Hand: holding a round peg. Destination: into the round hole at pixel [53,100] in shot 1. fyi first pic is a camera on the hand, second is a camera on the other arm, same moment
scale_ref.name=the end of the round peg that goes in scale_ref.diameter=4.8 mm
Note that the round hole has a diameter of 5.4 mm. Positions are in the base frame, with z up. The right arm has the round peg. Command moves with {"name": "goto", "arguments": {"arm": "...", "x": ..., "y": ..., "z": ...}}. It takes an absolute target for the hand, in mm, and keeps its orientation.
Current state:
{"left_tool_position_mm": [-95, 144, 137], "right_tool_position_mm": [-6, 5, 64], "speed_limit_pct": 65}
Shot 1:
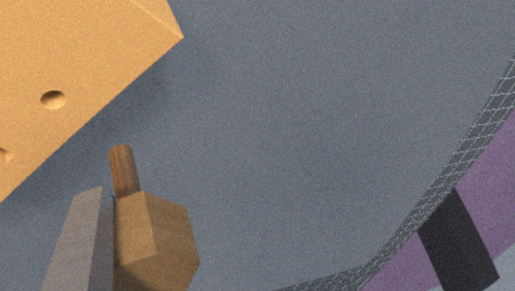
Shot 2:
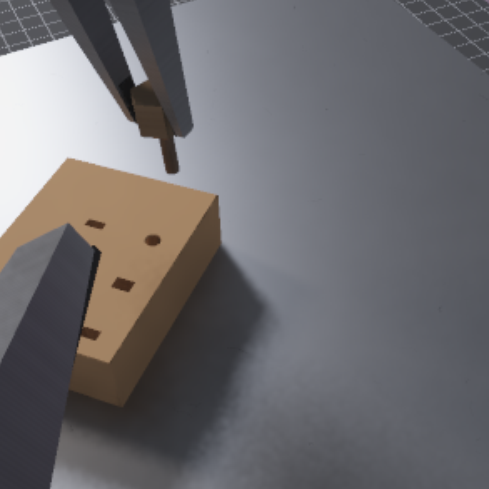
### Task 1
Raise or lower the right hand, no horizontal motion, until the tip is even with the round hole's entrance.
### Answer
{"name": "goto", "arguments": {"arm": "right", "x": -6, "y": 5, "z": 42}}

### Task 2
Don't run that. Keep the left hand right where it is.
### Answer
{"name": "goto", "arguments": {"arm": "left", "x": -95, "y": 144, "z": 137}}

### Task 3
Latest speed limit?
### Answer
65%
